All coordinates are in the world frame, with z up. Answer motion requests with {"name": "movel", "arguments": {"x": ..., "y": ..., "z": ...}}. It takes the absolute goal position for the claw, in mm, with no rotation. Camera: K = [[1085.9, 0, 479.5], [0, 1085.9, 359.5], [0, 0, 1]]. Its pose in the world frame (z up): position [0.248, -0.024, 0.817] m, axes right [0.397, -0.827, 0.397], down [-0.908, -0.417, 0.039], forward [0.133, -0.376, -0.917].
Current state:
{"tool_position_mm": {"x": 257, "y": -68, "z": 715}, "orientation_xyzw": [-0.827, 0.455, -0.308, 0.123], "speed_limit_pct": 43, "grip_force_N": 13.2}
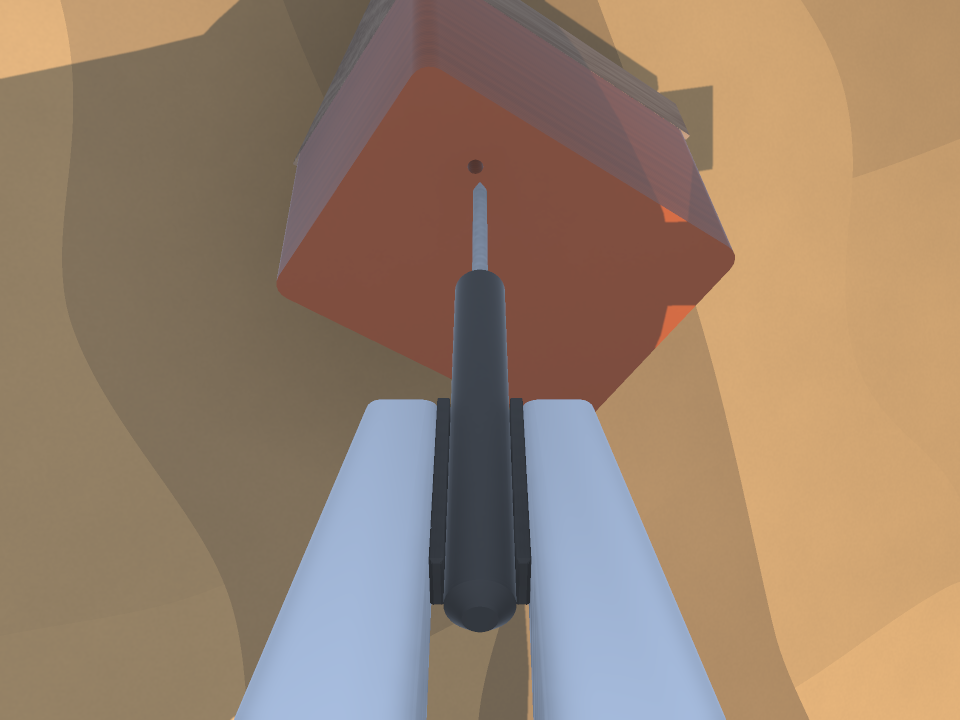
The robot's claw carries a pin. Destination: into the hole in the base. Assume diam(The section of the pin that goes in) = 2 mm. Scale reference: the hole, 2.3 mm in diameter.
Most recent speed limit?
43%
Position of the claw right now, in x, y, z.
{"x": 257, "y": -68, "z": 715}
